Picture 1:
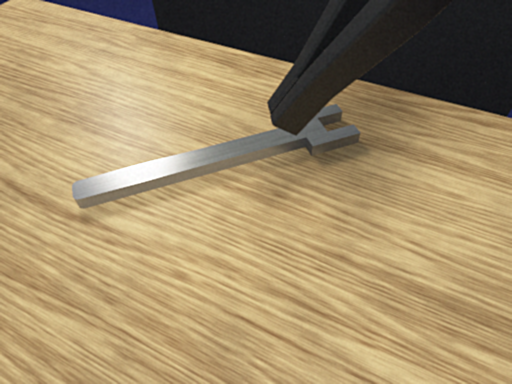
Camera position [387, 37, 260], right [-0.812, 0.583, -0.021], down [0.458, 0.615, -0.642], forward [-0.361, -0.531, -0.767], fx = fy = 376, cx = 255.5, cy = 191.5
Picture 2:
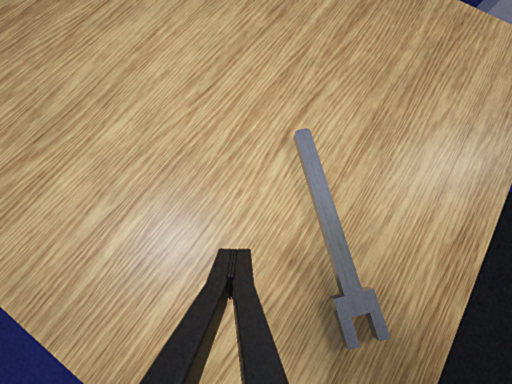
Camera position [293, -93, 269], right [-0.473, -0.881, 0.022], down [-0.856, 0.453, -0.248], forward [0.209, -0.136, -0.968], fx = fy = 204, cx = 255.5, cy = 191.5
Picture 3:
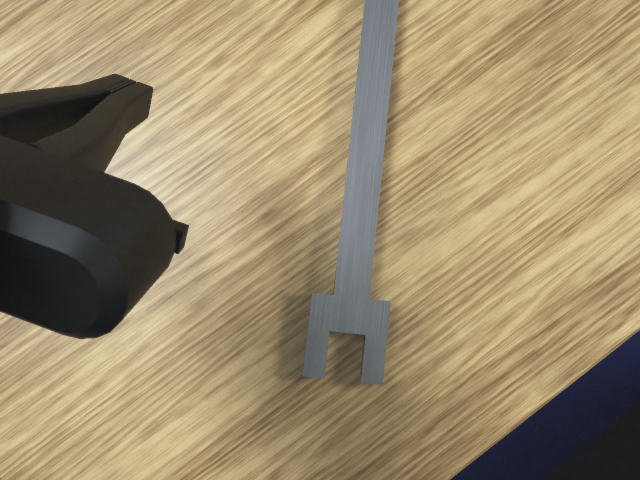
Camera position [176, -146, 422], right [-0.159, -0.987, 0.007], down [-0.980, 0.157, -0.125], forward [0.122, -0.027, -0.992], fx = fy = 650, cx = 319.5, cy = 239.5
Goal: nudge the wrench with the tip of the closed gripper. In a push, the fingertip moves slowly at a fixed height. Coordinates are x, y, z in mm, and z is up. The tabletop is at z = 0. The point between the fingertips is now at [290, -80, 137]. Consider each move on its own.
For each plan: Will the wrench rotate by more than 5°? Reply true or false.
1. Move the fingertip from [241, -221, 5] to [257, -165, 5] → true
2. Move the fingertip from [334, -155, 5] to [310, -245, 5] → true
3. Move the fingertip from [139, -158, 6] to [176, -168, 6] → false
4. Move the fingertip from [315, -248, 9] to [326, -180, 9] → true
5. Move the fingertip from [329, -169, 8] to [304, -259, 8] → true
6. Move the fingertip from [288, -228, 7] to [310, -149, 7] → true
